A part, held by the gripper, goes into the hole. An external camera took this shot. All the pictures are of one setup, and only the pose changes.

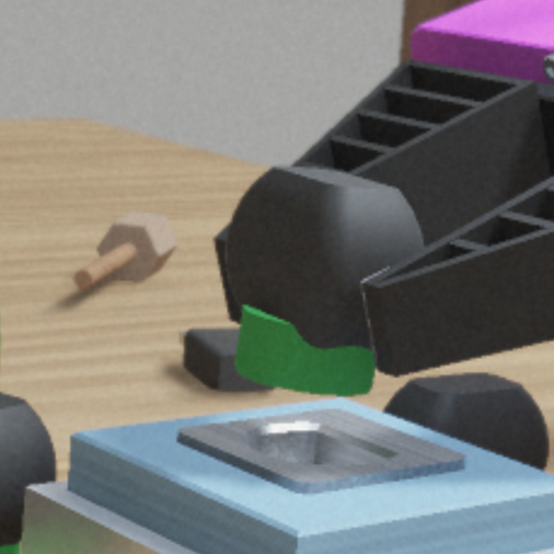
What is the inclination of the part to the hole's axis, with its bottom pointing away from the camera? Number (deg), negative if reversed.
-2

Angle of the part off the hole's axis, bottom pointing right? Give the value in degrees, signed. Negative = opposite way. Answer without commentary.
-4

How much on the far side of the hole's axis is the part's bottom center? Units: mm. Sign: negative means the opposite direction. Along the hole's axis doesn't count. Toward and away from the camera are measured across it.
-2.5
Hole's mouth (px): (321, 443)
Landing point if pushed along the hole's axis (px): (300, 446)

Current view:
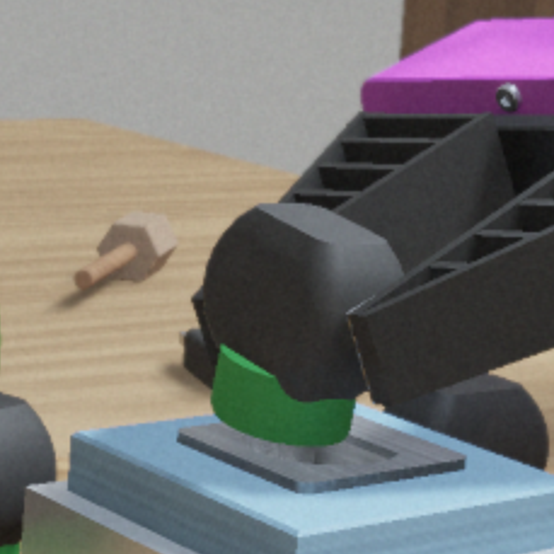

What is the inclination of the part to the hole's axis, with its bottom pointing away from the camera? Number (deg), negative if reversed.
+4

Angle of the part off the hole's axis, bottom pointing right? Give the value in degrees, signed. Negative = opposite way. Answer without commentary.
-7

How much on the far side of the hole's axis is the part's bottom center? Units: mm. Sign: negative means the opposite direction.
-5.0
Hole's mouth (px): (321, 443)
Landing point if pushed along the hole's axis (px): (278, 449)

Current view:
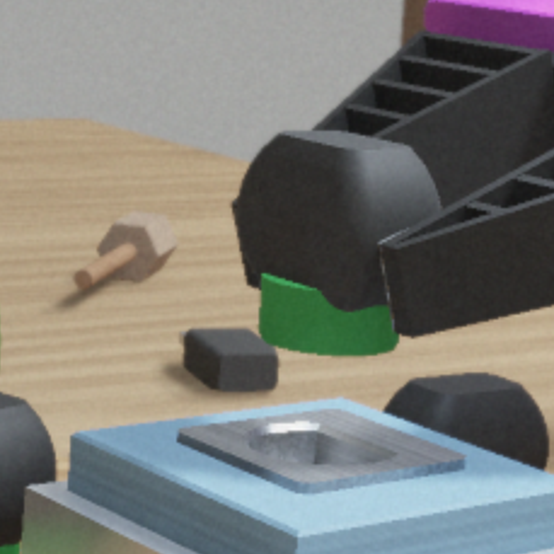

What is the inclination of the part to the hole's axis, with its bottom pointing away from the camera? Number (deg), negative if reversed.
0

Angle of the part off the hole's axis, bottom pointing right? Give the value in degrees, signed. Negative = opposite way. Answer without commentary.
0

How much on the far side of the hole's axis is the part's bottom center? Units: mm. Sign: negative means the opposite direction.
0.0
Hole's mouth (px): (321, 443)
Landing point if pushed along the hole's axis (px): (321, 443)

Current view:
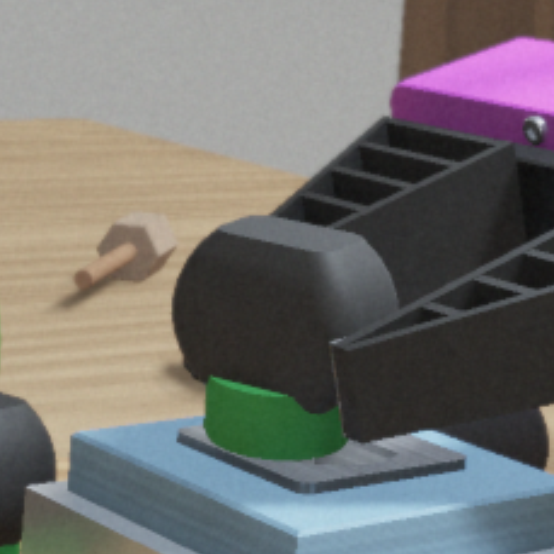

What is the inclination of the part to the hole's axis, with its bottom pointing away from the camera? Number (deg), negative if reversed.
+5

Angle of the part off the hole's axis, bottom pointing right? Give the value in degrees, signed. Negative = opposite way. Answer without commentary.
0

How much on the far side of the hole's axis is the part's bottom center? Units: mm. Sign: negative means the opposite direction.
-10.0
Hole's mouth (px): (321, 443)
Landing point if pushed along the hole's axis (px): (275, 457)

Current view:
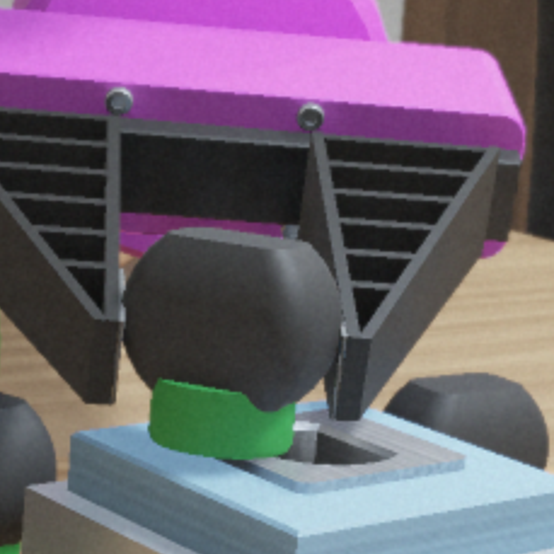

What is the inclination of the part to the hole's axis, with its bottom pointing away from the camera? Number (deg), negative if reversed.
-2

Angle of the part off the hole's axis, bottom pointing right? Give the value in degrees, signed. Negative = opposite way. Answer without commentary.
-1

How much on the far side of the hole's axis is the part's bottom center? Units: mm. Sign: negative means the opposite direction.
-5.0
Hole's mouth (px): (321, 443)
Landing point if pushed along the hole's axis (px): (219, 445)

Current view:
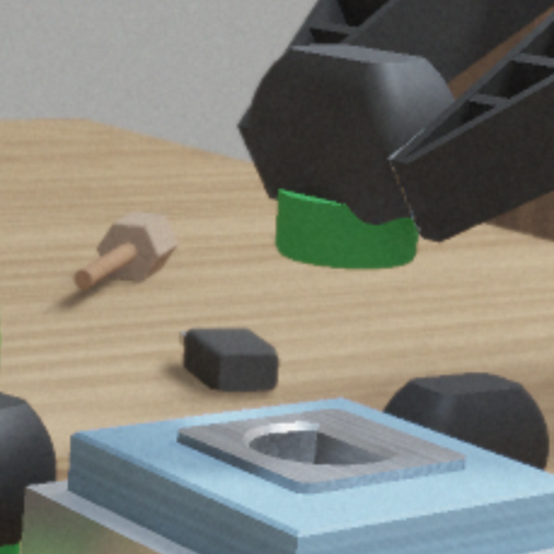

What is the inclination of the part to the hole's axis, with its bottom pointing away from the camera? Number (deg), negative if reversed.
+2

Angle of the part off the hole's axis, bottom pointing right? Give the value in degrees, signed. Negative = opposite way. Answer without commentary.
+1

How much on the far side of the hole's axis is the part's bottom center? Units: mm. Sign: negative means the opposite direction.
+1.3
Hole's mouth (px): (321, 443)
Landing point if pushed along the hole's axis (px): (331, 441)
